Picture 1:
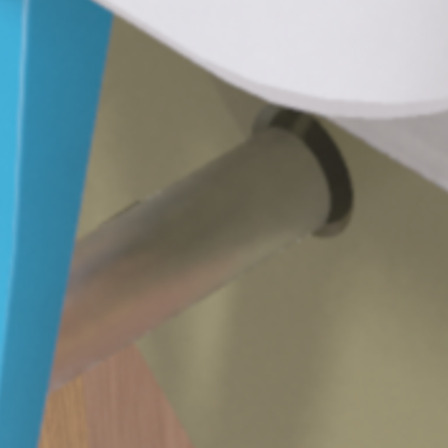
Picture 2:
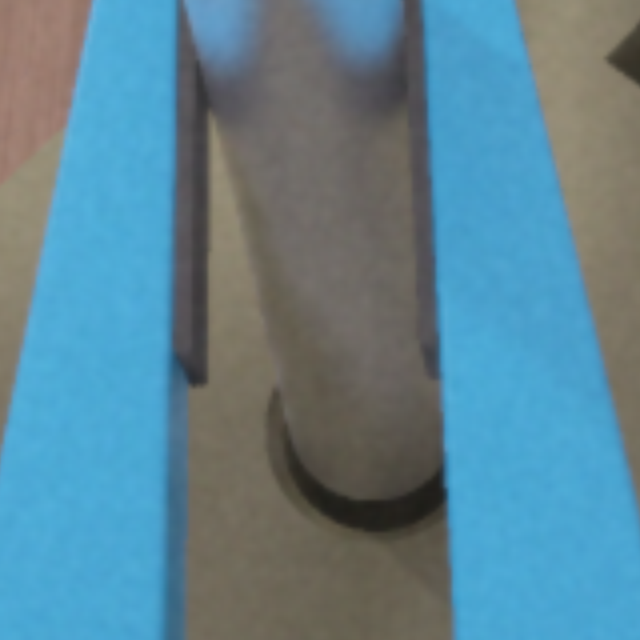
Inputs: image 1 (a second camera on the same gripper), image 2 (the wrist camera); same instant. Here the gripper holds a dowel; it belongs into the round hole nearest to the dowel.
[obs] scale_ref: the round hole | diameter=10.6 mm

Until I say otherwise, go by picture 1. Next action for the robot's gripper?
It's lined up and straight, so push it straight in.
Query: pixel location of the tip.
(290, 180)
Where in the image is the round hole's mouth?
(301, 171)
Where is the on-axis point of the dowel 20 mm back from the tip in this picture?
(107, 290)
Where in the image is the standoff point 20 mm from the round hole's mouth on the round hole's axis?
(119, 281)
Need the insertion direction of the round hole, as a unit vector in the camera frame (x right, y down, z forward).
[0.79, -0.52, 0.31]
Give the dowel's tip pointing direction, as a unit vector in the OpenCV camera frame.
[0.80, -0.52, 0.31]
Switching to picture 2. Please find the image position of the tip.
(372, 414)
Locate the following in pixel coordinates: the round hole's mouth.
(374, 428)
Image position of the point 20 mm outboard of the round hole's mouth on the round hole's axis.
(340, 257)
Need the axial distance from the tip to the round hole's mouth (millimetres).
1 mm
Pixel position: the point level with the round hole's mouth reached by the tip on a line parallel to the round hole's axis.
(374, 424)
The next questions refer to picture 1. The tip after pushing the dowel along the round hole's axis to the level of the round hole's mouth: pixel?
(301, 173)
